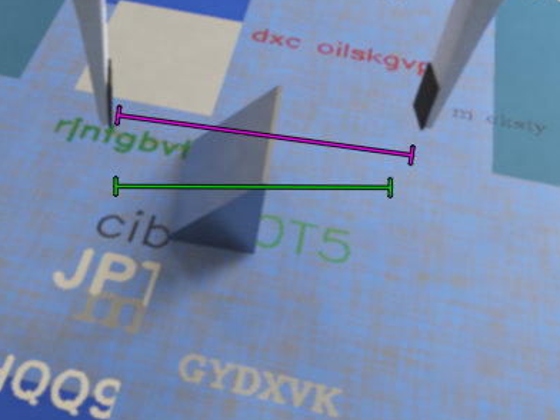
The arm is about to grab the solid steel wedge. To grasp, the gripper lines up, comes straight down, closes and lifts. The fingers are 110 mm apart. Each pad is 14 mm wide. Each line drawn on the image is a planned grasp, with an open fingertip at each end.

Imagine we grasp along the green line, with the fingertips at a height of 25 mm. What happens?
It swings in the fingers, since they grip too far from its center of mass.
